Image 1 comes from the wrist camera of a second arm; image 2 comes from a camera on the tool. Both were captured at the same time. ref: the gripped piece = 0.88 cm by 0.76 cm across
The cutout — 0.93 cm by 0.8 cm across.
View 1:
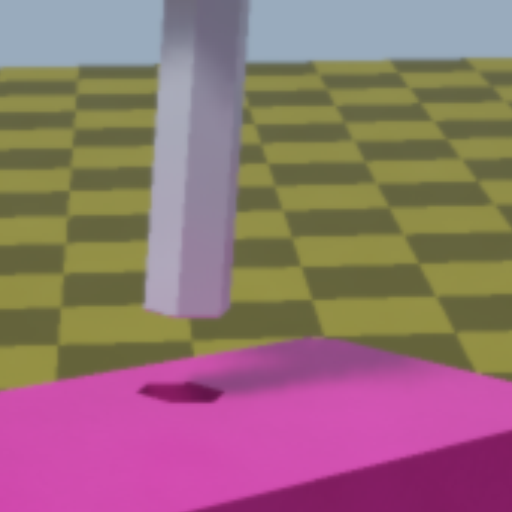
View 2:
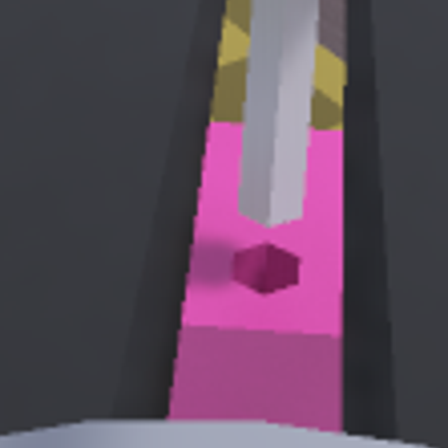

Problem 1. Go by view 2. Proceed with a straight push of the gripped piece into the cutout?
Yes. It's lined up and straight, so guide it straight in.
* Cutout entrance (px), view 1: [181, 392]
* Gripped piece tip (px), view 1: [187, 310]
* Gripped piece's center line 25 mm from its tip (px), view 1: [203, 58]
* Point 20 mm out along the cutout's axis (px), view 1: [194, 192]
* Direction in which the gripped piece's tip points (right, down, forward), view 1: [-0.07, 1.00, 0.07]
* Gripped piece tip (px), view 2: [270, 204]
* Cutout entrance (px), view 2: [265, 268]
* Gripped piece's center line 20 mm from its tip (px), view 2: [282, 46]
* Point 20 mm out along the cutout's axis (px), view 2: [277, 111]
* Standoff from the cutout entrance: 8.2 mm
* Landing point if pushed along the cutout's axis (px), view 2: [265, 268]
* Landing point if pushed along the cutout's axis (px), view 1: [181, 392]

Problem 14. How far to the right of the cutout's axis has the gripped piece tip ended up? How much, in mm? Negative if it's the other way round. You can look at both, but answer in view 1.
0.0
